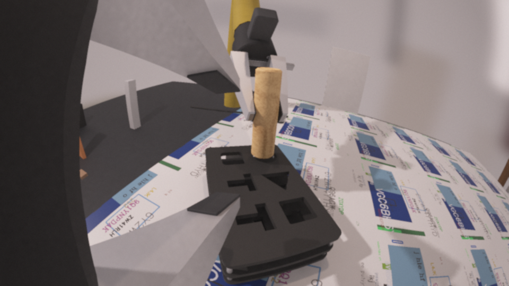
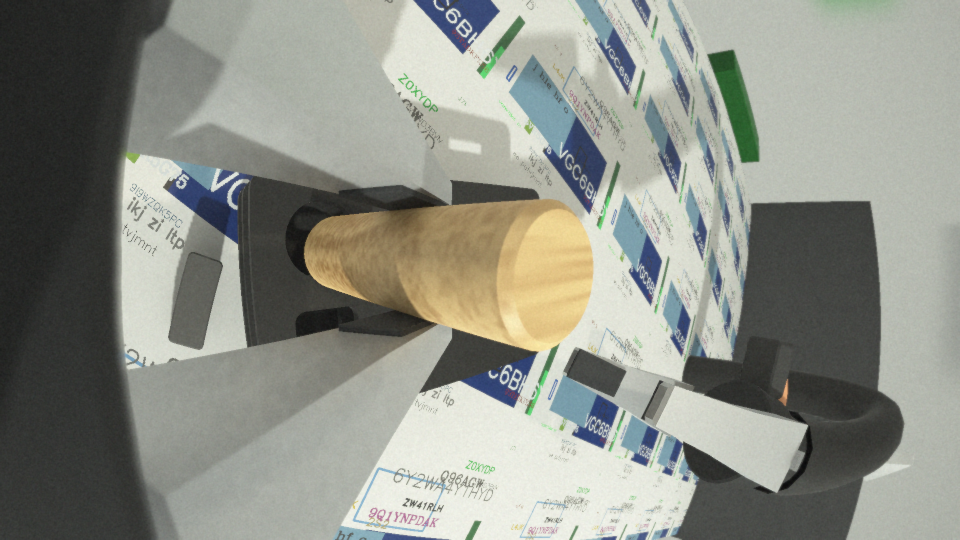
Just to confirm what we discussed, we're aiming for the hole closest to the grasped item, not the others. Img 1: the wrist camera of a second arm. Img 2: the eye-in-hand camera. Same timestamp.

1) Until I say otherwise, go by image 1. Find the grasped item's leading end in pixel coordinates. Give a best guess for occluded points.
(262, 153)

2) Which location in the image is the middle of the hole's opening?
(265, 155)

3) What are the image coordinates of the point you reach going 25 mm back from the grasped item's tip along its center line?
(263, 136)

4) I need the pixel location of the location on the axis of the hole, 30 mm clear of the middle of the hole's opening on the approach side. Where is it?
(267, 136)

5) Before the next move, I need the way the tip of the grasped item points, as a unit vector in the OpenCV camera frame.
[-0.05, 0.88, 0.48]

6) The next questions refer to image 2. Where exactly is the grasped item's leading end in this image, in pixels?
(336, 252)

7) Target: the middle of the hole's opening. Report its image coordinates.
(322, 239)

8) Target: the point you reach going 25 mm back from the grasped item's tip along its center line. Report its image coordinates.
(361, 255)

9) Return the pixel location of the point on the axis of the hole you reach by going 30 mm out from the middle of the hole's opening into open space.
(350, 236)

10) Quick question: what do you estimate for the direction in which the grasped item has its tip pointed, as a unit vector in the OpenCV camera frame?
[-0.68, -0.06, 0.73]

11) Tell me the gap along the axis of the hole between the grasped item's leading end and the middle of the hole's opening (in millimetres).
6

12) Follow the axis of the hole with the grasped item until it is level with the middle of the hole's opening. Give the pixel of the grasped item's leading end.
(331, 252)

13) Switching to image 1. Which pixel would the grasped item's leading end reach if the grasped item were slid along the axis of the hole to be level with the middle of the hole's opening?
(261, 157)

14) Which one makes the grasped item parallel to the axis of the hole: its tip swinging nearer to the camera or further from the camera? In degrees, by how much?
1° nearer

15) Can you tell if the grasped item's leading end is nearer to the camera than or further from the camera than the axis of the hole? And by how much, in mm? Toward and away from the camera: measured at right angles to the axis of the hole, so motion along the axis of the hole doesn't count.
6 mm nearer

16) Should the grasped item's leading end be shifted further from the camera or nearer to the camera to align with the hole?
Further

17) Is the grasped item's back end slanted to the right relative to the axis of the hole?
No

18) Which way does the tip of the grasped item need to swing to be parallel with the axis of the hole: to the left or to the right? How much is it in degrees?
2° left

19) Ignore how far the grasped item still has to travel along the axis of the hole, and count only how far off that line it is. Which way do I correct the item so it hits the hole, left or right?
right

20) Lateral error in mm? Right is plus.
-4 mm

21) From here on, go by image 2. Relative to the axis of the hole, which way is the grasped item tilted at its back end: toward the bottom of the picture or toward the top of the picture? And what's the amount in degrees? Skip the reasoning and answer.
2° down

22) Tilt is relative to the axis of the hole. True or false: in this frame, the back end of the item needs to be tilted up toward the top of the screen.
True

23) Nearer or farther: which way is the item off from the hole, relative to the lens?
Farther

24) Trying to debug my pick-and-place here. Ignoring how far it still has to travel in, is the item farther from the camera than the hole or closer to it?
Farther
